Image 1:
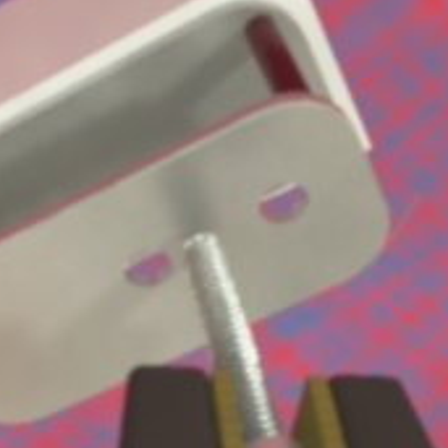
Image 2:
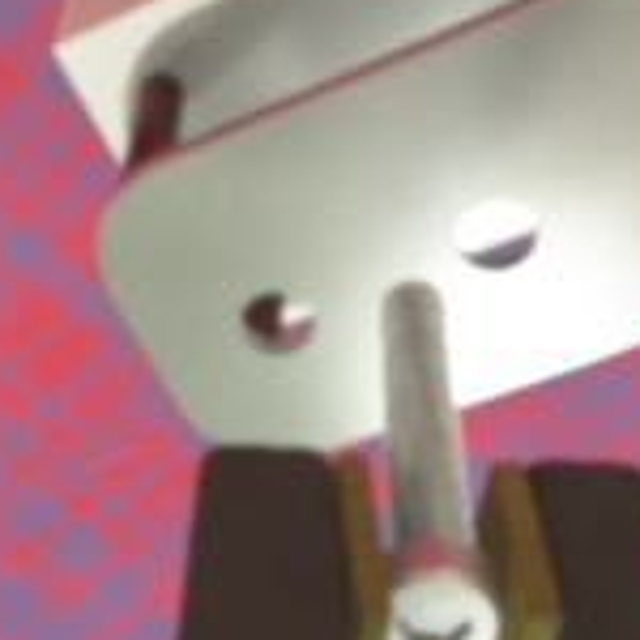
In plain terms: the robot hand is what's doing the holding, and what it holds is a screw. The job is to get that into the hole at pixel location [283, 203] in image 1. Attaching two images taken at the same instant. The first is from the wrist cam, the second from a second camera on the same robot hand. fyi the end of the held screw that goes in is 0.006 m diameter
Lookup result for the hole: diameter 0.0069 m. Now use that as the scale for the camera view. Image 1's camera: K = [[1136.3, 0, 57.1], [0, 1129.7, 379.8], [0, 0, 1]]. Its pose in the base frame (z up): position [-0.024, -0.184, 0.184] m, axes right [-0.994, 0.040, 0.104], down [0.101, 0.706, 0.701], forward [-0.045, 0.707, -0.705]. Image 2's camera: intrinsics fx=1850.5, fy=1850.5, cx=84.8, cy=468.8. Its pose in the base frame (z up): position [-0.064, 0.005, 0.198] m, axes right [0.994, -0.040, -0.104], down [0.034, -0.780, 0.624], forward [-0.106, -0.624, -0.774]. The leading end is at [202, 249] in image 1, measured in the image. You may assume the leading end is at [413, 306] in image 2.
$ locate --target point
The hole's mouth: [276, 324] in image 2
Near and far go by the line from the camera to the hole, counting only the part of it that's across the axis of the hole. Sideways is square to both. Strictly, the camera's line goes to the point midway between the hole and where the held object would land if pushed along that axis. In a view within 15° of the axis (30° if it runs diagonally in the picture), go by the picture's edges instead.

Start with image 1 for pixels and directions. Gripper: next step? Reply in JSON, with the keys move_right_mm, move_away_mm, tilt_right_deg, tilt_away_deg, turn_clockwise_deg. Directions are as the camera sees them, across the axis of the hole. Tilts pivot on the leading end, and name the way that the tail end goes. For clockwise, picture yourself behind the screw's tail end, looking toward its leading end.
{"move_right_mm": 12.5, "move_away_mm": 0.0, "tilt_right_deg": 1, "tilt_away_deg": -2, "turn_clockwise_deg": 0}
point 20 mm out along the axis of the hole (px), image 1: [322, 297]
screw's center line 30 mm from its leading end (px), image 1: [250, 411]
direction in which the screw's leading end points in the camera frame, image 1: [-0.10, -0.73, 0.68]
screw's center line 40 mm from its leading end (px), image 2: [434, 607]
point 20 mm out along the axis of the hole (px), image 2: [271, 462]
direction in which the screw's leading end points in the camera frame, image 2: [0.10, -0.59, 0.80]
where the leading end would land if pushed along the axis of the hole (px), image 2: [412, 287]
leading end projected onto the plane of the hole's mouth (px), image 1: [198, 236]
